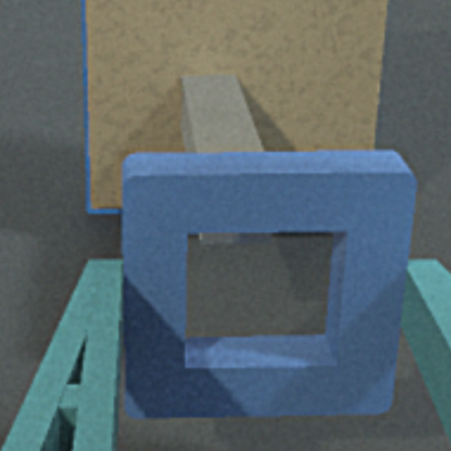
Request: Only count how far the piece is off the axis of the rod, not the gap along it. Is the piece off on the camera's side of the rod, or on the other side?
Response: the camera's side
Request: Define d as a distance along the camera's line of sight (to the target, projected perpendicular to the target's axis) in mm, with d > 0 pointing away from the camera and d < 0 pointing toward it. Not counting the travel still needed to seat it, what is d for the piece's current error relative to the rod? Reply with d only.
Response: -1.8
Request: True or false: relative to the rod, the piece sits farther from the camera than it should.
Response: False
